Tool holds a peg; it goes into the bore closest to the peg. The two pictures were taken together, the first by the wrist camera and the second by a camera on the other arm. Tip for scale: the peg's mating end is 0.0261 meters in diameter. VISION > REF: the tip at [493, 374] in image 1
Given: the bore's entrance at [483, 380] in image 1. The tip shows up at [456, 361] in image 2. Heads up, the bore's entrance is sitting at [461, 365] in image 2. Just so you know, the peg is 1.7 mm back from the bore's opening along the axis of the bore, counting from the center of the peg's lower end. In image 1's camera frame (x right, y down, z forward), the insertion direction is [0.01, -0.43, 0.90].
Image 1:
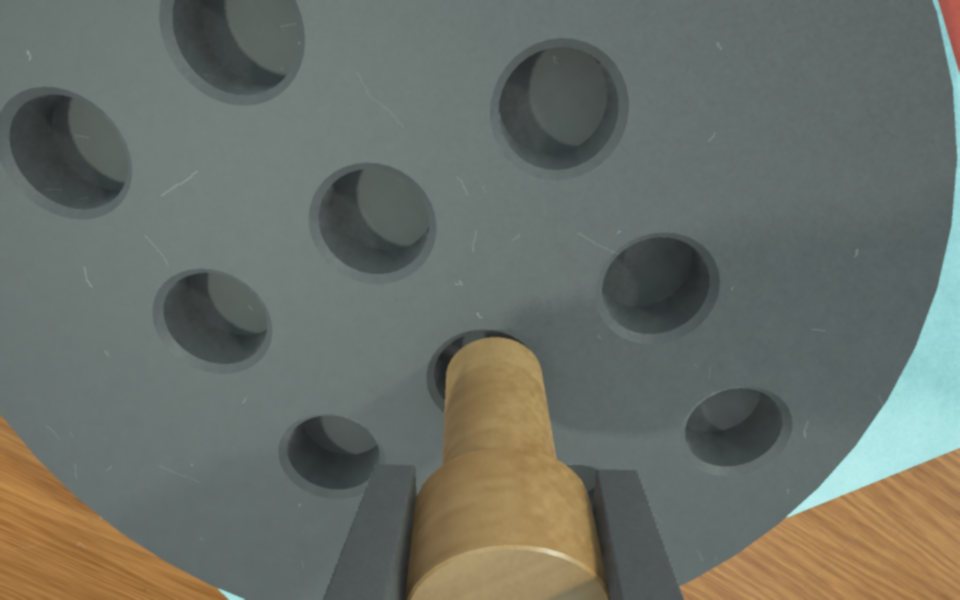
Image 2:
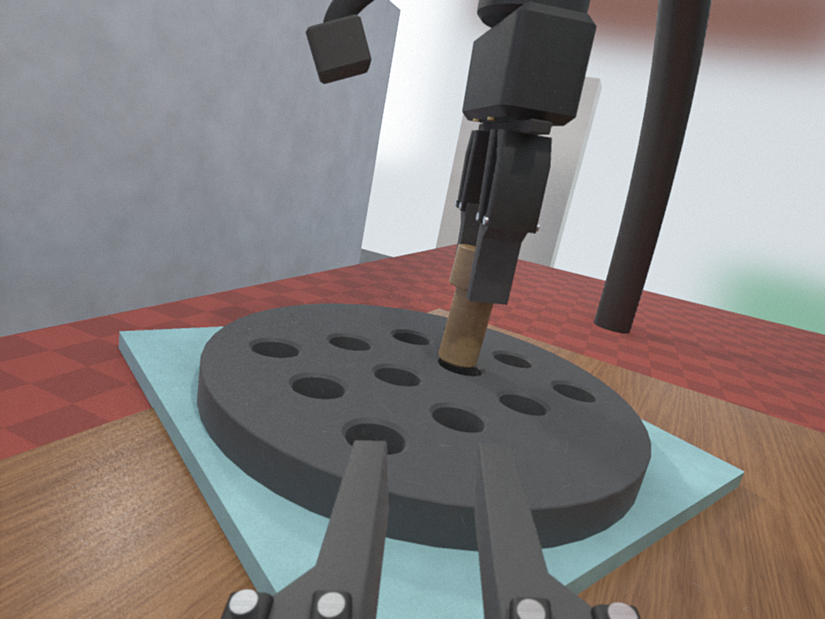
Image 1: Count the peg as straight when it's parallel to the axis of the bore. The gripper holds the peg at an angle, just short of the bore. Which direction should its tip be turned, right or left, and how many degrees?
Right, 1.8 degrees
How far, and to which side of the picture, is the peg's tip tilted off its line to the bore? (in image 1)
1.8° to the left
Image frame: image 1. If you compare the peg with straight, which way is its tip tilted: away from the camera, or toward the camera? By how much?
Toward the camera, 2.9 degrees
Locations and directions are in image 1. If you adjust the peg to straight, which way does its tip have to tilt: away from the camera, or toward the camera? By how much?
Away from the camera, 2.9 degrees
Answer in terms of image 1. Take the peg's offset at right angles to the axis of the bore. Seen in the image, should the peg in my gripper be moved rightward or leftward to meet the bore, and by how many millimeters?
Leftward, 2.9 mm
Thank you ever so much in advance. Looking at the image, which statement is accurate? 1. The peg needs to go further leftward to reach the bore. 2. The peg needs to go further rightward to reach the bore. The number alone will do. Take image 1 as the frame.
1
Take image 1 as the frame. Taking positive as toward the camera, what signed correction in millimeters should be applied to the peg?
-2.9 mm
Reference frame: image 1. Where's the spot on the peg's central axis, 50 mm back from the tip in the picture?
[502, 512]
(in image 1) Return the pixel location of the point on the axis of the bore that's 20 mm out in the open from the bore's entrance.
[482, 423]
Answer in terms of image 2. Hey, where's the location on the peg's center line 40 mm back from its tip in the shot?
[472, 303]
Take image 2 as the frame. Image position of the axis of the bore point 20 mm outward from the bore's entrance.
[468, 337]
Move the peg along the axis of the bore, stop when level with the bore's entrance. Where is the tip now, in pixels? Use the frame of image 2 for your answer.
[456, 363]
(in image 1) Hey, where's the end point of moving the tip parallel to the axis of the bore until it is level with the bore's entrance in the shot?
[493, 371]
